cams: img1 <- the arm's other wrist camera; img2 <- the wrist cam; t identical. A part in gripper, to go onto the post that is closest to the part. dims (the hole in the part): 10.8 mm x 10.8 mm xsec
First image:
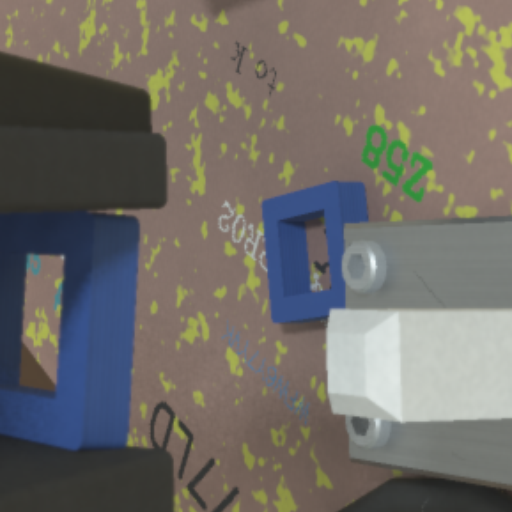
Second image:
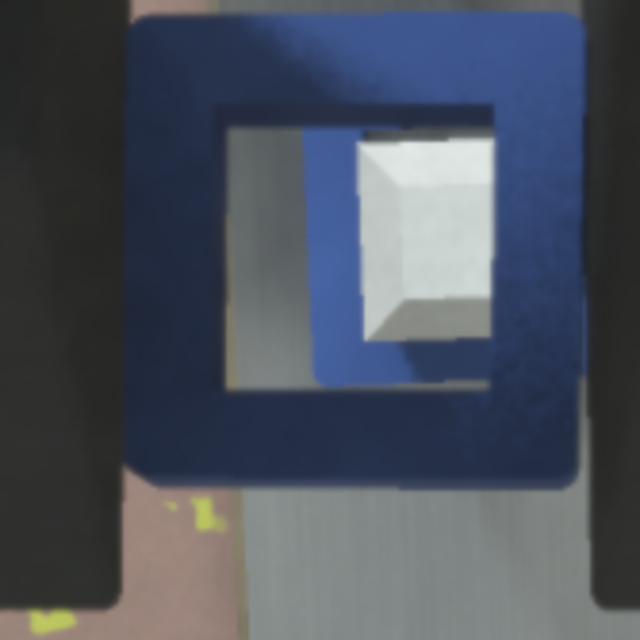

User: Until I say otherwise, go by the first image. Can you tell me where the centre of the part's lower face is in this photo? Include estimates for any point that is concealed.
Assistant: [64, 324]
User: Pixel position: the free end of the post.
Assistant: [345, 364]
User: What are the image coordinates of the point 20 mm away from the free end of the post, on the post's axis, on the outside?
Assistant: [143, 368]
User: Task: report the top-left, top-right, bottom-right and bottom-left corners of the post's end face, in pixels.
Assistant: [326, 332], [364, 334], [366, 396], [327, 392]
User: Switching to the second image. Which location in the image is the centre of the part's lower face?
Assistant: [362, 266]
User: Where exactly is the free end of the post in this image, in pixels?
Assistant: [456, 241]
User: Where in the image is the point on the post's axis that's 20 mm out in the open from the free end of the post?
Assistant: [453, 254]
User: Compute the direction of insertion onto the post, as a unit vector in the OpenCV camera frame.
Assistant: [0.03, -0.26, 0.96]
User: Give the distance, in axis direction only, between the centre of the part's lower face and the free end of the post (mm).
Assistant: 27.2
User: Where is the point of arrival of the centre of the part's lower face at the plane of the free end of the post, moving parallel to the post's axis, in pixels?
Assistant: [381, 246]
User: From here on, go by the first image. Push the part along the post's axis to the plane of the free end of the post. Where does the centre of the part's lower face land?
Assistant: [344, 321]
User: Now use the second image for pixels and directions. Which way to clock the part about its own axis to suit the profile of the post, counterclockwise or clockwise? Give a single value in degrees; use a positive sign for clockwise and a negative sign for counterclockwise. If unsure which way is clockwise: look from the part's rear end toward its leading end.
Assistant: -2
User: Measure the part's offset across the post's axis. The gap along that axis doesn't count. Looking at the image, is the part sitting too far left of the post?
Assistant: Yes
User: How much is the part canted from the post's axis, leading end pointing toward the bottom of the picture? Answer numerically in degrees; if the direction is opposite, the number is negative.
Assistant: 11
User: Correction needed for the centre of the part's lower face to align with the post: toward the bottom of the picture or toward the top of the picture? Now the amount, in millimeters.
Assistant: 0.3 mm up
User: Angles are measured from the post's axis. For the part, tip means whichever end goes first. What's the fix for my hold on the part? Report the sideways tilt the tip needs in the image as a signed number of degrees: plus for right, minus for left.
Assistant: -3°
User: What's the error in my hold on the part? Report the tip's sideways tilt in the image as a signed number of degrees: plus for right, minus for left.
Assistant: 3°
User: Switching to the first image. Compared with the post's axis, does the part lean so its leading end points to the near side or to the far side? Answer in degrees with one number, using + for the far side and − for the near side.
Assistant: 11
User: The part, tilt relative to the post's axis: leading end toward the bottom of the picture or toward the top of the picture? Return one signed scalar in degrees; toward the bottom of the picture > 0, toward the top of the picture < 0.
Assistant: 2
